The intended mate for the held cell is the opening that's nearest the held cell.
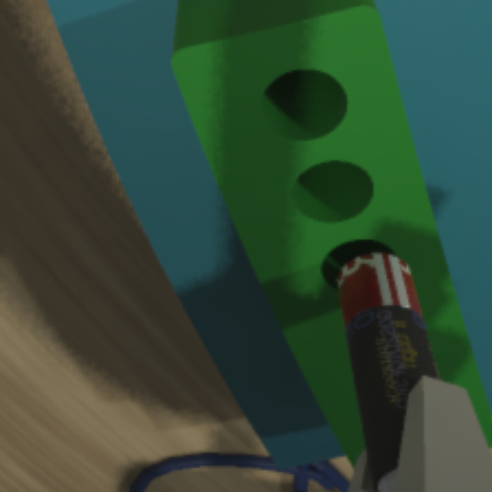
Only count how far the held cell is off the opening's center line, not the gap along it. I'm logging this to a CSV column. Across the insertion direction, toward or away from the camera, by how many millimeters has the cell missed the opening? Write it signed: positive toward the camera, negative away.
-2

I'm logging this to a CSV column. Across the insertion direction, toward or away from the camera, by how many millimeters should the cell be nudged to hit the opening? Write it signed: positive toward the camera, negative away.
2

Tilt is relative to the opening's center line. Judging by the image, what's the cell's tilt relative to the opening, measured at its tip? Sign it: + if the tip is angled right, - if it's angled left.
2°

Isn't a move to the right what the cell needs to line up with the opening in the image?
No
